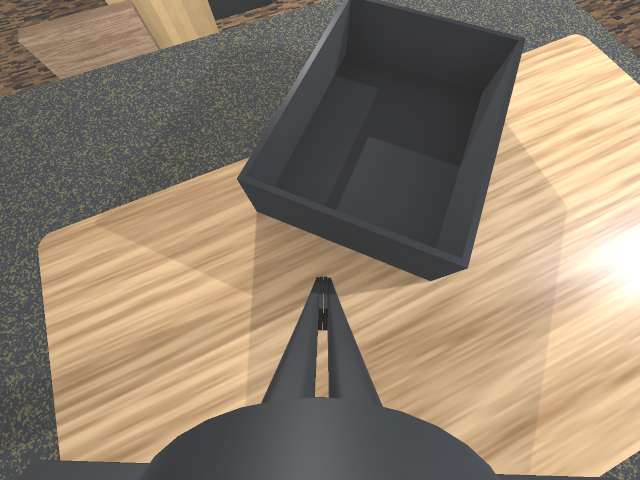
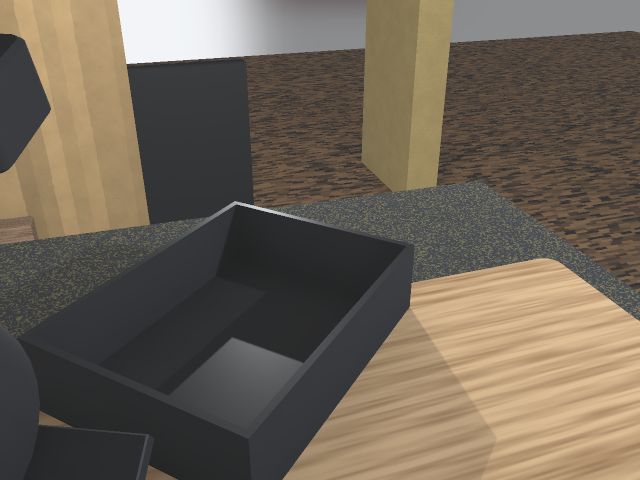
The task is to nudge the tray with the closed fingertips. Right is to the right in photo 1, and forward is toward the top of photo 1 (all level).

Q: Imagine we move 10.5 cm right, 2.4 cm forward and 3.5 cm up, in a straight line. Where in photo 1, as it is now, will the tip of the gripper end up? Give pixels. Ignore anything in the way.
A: [505, 234]

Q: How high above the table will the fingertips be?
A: 4.0 cm

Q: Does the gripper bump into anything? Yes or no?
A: Yes

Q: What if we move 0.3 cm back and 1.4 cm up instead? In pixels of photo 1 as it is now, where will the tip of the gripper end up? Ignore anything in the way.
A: [323, 286]

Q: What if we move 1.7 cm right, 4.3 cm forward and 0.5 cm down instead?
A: [345, 228]
